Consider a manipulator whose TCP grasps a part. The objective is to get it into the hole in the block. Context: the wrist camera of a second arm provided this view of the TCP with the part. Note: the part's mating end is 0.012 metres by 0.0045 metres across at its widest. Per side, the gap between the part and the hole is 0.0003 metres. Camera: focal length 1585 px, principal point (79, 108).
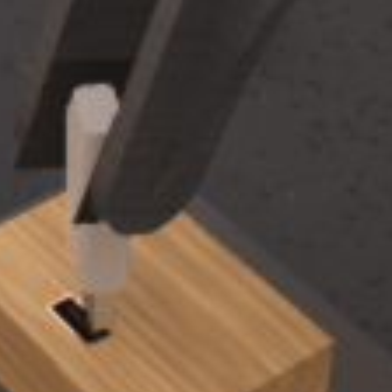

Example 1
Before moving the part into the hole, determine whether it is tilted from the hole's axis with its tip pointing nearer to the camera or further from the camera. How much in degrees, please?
2° further
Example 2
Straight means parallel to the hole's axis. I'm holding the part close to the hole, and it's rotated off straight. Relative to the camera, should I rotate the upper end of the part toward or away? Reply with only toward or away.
away
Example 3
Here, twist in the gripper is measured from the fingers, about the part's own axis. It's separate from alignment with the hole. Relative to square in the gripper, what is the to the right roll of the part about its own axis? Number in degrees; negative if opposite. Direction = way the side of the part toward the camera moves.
-26
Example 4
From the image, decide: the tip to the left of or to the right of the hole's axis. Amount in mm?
3.5 mm right
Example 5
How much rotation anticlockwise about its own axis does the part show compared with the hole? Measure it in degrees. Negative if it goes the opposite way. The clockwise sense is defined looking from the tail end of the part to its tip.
-26
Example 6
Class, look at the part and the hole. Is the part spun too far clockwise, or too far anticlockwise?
clockwise
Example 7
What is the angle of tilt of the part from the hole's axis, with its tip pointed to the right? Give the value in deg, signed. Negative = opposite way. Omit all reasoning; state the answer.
0
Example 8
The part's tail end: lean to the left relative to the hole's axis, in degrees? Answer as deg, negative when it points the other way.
0
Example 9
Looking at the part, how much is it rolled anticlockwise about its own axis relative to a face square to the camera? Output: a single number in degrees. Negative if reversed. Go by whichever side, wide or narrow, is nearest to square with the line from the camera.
11
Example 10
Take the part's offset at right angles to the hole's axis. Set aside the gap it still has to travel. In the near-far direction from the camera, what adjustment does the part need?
Move it nearer the camera.
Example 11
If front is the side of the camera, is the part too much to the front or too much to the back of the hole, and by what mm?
Too much to the back, 2.5 mm.
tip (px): (97, 306)
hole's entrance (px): (79, 320)
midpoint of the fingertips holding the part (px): (89, 193)
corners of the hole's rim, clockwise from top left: (48, 306), (70, 295), (110, 334), (88, 346)
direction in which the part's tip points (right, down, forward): [0.01, 0.76, 0.65]
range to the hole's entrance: 30.0 cm
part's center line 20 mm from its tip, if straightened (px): (98, 228)
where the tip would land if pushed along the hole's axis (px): (97, 310)
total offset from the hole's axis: 4.3 mm
